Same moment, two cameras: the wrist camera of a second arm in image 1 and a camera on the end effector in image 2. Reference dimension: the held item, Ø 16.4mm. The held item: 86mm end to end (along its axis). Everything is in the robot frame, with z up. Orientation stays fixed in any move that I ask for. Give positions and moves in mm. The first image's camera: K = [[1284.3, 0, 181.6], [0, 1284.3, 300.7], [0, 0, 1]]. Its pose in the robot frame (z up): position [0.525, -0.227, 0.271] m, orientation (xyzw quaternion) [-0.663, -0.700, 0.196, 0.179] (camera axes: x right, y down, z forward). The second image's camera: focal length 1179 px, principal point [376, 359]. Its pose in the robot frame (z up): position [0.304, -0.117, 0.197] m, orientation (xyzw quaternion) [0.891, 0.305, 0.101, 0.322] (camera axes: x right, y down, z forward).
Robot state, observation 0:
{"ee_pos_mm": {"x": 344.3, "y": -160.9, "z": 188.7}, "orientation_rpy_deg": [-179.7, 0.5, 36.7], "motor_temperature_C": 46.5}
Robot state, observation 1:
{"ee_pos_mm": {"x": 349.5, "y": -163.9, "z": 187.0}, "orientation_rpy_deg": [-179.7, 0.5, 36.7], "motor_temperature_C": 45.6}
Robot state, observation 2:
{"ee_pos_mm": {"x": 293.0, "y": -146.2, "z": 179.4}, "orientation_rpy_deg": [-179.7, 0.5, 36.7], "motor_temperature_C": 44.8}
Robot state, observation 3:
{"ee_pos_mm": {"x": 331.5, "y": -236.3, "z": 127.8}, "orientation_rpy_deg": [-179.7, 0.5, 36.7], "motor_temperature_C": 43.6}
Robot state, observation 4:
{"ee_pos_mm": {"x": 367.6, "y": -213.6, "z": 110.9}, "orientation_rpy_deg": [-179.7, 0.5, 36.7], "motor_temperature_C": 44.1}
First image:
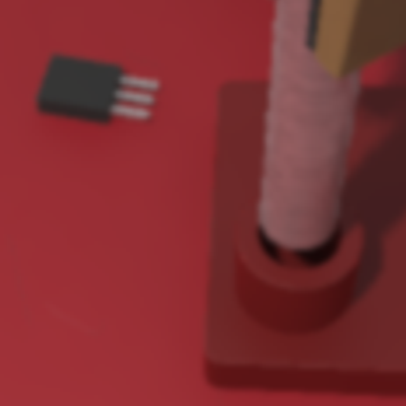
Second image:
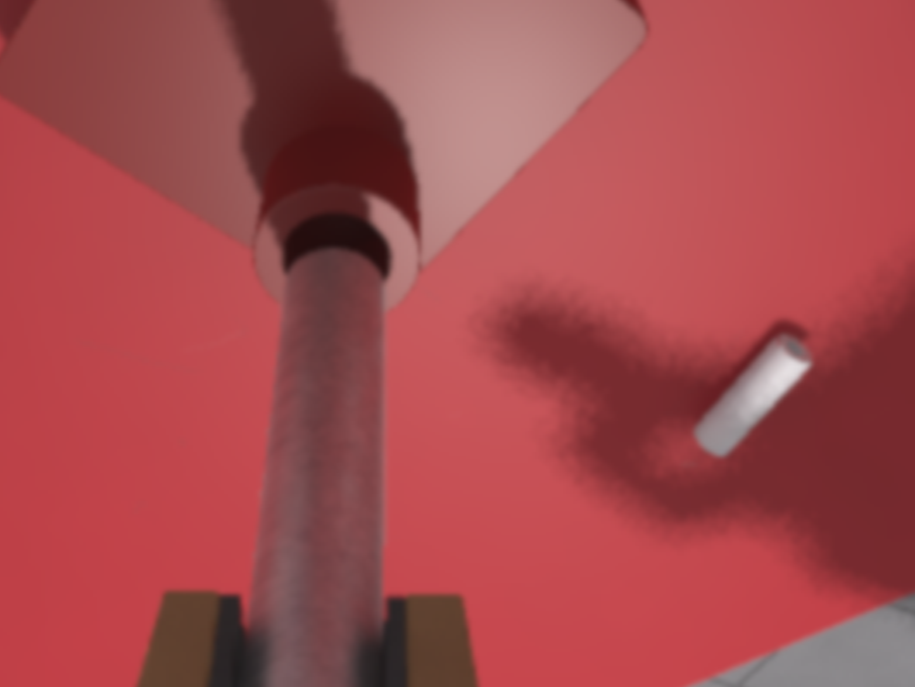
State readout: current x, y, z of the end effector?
{"x": 367.6, "y": -213.6, "z": 110.9}
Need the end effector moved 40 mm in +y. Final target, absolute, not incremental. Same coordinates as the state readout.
{"x": 367.6, "y": -173.6, "z": 110.9}
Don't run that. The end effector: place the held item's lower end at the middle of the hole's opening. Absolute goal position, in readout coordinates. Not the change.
{"x": 367.0, "y": -212.8, "z": 103.6}
